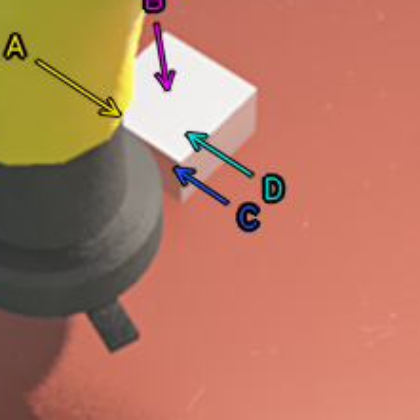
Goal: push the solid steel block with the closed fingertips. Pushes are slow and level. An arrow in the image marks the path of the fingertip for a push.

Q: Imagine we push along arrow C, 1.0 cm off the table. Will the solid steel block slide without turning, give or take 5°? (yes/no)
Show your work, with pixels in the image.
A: The push goes from (226, 202) to (176, 169).
In the image, it goes mostly left.
The center of mass is at (173, 116). Projected to the push's height, it's at (173, 124).
The push's line passes below the center of mass.
Pushing left, below the center of mass, turns it clockwise.
Answer: no
